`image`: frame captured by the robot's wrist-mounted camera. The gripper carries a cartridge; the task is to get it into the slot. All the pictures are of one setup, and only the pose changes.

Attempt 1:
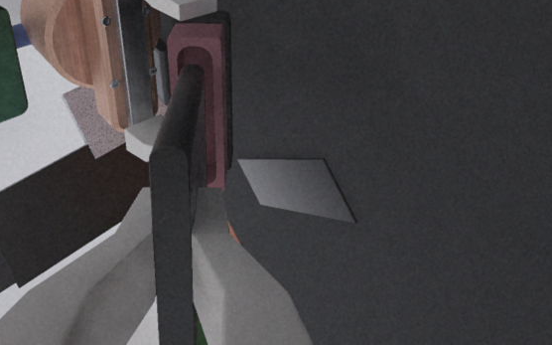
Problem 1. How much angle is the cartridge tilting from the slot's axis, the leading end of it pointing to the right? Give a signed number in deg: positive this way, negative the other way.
-2.2

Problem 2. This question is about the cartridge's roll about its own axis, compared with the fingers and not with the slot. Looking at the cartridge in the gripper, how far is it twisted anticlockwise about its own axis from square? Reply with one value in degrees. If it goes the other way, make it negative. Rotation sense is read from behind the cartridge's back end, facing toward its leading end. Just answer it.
0.0

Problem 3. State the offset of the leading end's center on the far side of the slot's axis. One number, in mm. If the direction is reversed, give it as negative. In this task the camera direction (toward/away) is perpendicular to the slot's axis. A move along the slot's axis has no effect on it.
2.7

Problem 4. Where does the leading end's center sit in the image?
(194, 139)

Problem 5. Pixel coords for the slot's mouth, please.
(197, 120)

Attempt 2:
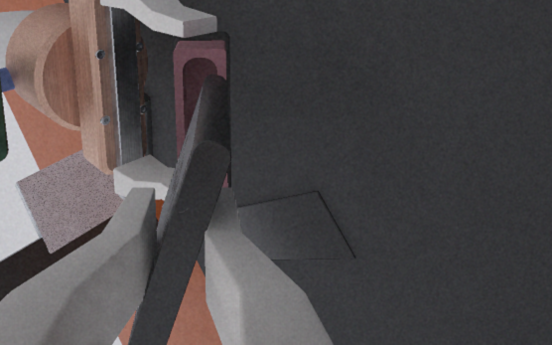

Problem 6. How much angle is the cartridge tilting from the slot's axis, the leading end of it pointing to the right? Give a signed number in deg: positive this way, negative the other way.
-0.3

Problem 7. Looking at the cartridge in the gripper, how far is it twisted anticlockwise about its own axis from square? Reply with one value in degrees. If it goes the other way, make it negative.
-18.9

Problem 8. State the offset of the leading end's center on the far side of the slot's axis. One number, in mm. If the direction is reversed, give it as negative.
2.0

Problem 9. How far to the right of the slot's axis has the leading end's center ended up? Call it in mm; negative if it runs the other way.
-2.1

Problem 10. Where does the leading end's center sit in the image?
(194, 147)

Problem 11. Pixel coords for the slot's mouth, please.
(201, 136)
